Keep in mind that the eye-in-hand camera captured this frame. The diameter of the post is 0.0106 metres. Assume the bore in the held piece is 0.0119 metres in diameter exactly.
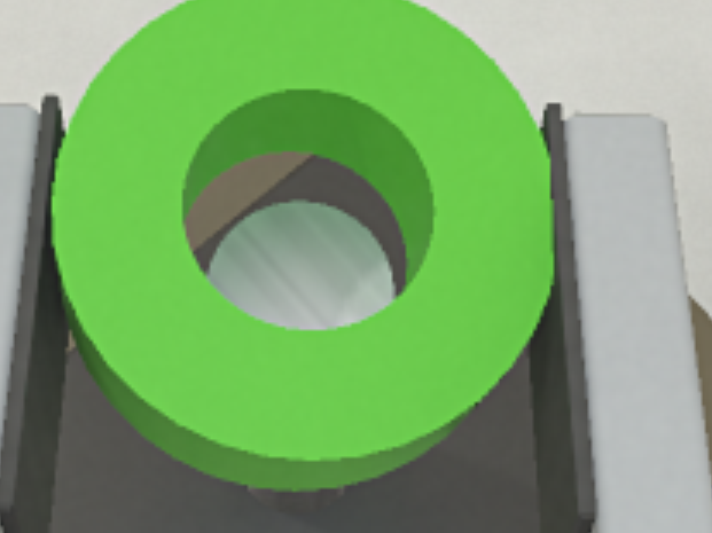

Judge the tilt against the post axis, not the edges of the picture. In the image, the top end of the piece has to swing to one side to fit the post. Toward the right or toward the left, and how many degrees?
Toward the left, 5°
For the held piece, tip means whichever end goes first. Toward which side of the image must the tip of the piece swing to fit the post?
Right
